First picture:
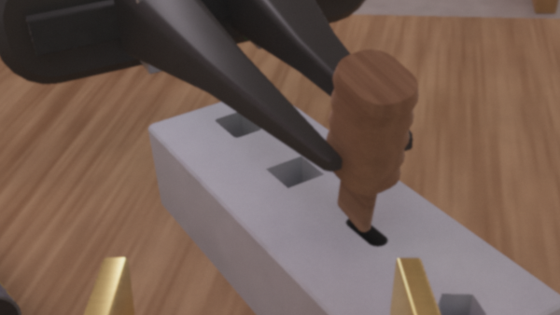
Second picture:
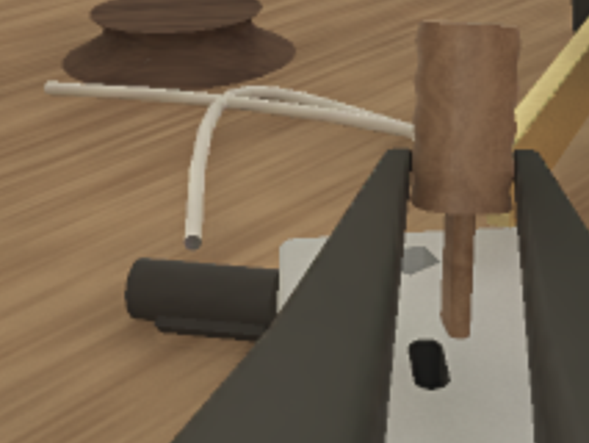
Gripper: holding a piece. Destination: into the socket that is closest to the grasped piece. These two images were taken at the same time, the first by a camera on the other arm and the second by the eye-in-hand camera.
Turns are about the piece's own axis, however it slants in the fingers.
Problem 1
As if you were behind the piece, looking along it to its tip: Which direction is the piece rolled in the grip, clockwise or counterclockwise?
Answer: Counterclockwise
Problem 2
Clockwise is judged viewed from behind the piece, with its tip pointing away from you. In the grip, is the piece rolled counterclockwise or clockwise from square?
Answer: Counterclockwise
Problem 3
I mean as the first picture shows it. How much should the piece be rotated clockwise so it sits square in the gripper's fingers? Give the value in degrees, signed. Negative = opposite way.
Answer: 9
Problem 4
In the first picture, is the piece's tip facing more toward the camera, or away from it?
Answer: Away
